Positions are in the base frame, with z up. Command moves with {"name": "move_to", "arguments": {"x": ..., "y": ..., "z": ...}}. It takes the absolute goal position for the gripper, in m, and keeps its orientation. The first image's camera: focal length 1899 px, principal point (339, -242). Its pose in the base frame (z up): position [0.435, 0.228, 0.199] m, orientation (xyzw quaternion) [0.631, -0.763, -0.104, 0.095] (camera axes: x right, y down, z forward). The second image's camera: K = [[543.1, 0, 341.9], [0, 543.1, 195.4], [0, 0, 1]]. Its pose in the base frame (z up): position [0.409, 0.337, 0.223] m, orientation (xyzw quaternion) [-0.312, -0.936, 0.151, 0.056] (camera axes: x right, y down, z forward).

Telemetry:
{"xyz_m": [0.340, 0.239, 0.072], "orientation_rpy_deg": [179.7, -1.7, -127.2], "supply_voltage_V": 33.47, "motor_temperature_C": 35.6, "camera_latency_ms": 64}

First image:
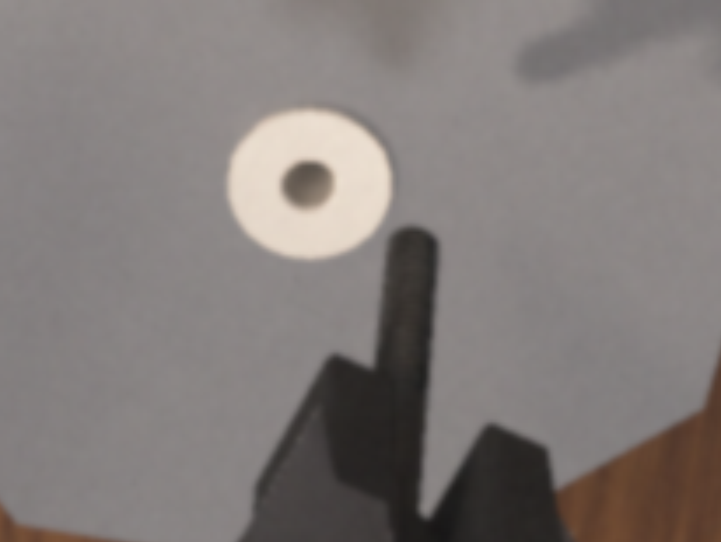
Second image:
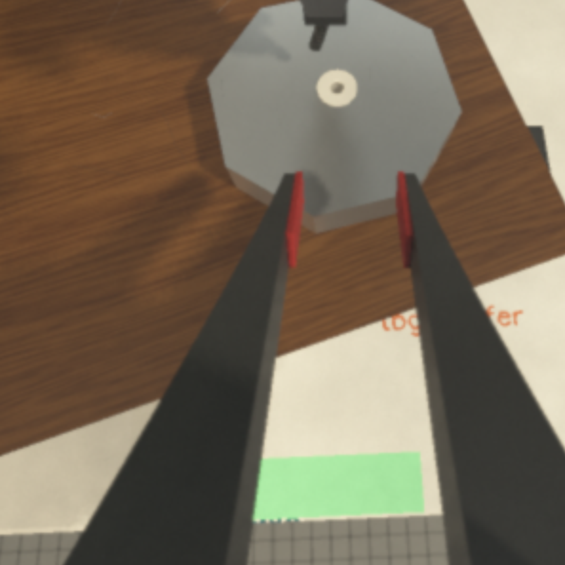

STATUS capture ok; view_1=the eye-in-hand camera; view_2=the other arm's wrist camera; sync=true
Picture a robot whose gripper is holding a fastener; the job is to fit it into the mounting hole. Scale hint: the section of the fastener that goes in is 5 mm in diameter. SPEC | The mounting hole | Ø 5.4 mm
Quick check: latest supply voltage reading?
33.47 V
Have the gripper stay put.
{"name": "move_to", "arguments": {"x": 0.340, "y": 0.239, "z": 0.072}}
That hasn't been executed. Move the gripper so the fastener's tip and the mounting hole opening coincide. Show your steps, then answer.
Now at [0.340, 0.239, 0.072]
Move by [-0.003, 0.010, -0.019]
x: 0.340 - 0.003 = 0.337
y: 0.239 + 0.010 = 0.249
z: 0.072 - 0.019 = 0.053
=> {"name": "move_to", "arguments": {"x": 0.337, "y": 0.249, "z": 0.053}}
